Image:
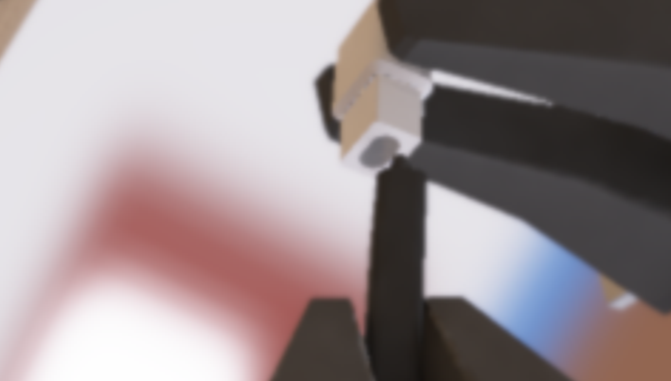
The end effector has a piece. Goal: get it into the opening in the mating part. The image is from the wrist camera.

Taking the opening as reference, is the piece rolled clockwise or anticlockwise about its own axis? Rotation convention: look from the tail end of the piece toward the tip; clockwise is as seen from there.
Anticlockwise
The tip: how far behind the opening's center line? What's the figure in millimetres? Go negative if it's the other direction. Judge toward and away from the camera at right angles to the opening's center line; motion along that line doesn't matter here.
-5.8
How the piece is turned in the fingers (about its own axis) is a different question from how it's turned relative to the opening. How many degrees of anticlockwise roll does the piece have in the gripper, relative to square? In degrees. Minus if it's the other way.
2
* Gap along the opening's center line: 6.6 mm
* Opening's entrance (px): (379, 152)
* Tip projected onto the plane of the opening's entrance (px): (400, 124)
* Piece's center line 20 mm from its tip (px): (393, 289)
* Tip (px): (399, 162)
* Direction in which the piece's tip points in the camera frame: [0.10, -0.90, 0.43]
